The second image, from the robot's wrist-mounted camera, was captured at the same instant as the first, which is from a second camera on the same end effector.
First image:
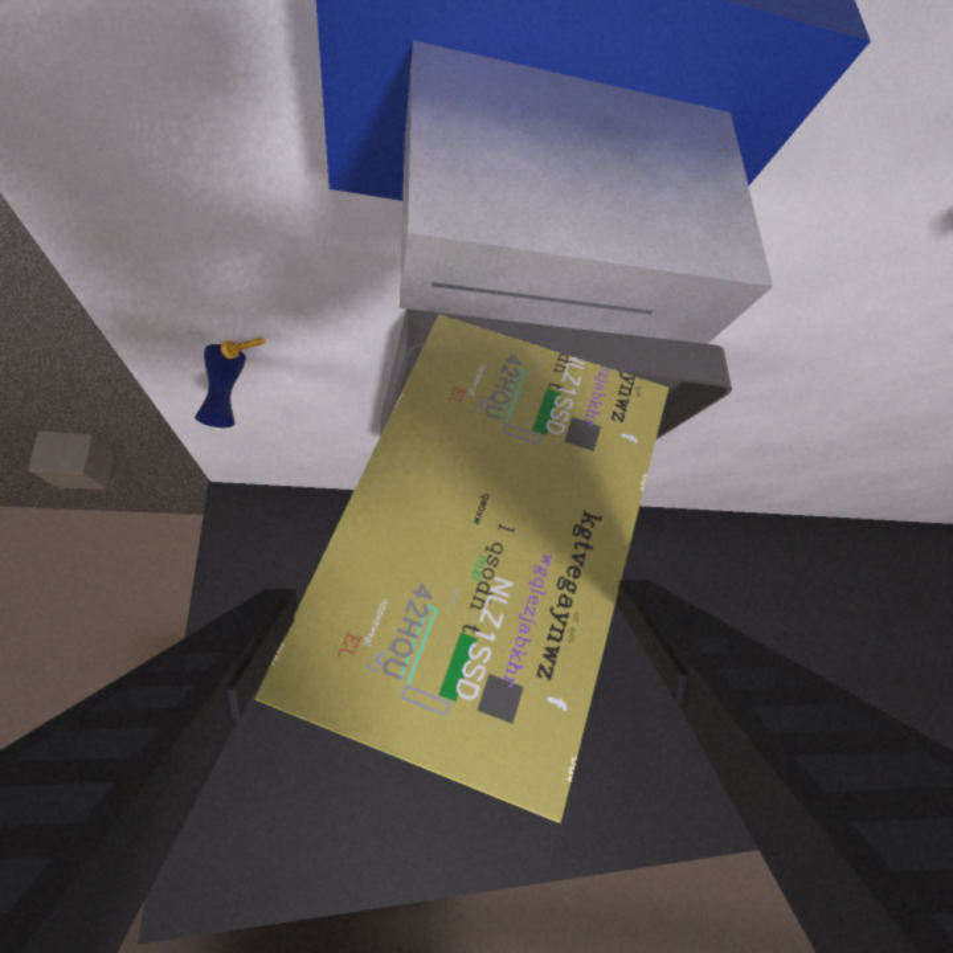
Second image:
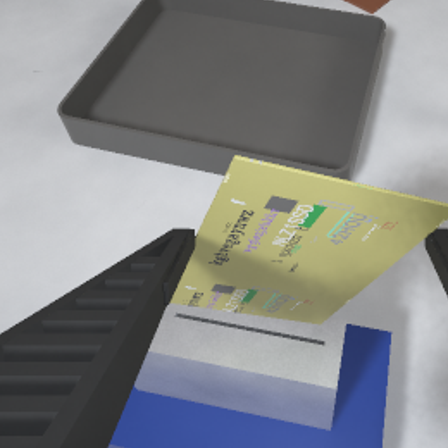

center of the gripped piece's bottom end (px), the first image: (551, 350)
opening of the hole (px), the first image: (547, 299)
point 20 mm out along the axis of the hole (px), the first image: (553, 374)
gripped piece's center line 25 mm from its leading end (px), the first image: (517, 444)
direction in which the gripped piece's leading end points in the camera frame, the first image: [0.34, -0.87, 0.35]
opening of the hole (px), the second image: (248, 328)
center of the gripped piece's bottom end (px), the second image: (245, 312)
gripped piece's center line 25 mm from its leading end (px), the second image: (268, 285)
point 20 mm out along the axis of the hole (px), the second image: (244, 305)
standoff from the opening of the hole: 13.8 mm
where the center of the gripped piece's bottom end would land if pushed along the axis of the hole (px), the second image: (248, 328)
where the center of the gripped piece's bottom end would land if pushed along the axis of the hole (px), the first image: (547, 299)

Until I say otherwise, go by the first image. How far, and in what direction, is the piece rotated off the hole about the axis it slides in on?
11 degrees counterclockwise

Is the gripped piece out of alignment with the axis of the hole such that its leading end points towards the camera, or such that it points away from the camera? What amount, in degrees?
8° away

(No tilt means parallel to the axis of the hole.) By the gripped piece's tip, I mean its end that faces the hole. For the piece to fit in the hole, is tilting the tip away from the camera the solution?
No

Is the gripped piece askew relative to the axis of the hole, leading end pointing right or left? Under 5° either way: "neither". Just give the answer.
right

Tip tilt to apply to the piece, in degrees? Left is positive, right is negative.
+20°

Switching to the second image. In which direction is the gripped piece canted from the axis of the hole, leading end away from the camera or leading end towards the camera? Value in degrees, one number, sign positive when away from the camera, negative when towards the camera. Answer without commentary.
9
